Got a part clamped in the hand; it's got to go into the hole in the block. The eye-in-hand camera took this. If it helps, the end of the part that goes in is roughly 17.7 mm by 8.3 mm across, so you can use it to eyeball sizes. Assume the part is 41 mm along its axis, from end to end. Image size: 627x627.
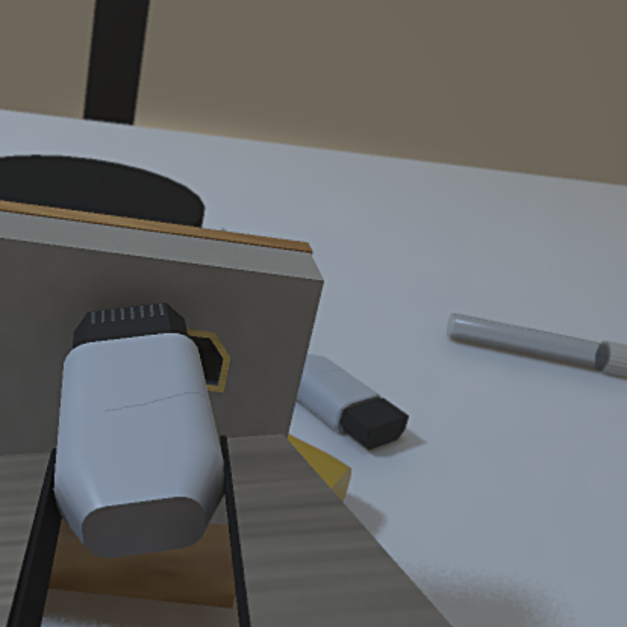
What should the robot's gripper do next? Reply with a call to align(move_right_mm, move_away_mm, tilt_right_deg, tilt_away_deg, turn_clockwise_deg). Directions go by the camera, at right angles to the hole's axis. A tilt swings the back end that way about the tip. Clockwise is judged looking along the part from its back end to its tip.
align(6.5, 6.0, -5, -3, 13)
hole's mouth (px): [168, 356]
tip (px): [129, 329]
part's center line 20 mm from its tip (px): [135, 407]
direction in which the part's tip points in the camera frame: [-0.09, -0.39, 0.92]
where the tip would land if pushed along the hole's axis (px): [130, 322]
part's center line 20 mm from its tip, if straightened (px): [122, 399]
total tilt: 6°
